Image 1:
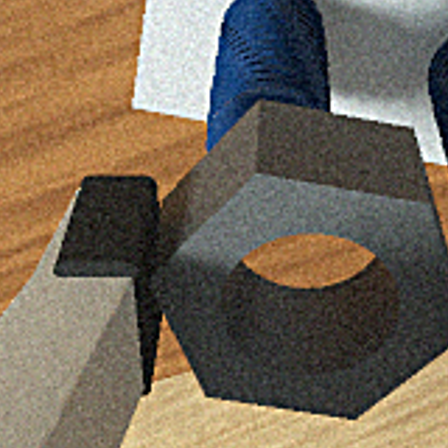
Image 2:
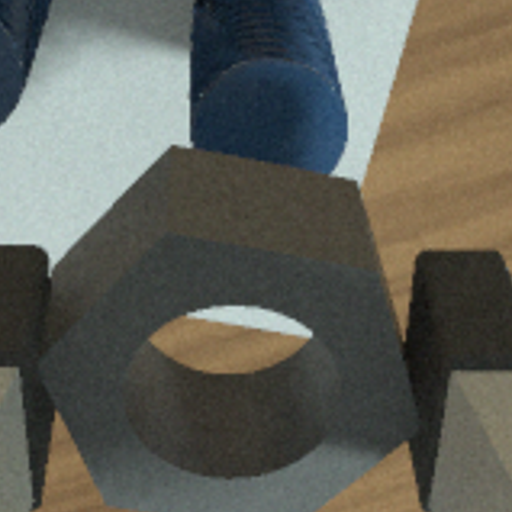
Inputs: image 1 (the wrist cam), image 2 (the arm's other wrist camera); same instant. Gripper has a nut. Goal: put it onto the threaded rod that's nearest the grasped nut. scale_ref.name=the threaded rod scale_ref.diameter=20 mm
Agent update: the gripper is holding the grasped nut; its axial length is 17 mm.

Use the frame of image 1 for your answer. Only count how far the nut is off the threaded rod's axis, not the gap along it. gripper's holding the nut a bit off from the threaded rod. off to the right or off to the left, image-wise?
to the right
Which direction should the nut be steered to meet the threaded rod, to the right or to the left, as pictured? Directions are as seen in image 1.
It should be steered to the left.
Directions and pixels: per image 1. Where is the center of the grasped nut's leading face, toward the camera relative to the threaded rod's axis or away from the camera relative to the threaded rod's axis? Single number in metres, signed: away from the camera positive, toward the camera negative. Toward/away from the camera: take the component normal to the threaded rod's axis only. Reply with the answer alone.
-0.005
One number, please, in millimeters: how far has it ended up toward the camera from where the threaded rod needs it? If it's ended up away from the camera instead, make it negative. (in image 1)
+5 mm
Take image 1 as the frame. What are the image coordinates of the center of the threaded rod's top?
(269, 148)
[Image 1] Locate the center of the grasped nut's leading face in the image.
(307, 224)
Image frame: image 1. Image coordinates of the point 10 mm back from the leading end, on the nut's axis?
(308, 271)
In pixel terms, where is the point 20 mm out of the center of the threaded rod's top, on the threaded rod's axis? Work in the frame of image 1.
(266, 221)
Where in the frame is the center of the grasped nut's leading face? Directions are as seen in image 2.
(229, 295)
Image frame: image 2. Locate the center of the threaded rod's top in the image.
(269, 134)
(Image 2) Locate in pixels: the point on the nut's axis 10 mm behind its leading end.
(231, 352)
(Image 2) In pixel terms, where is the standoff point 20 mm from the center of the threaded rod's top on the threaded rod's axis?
(278, 215)
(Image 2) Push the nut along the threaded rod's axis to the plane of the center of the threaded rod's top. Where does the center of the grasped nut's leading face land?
(225, 170)
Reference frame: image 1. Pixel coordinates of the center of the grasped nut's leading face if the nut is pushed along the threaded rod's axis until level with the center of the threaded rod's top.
(304, 119)
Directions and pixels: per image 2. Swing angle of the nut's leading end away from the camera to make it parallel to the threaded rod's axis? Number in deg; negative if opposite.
0
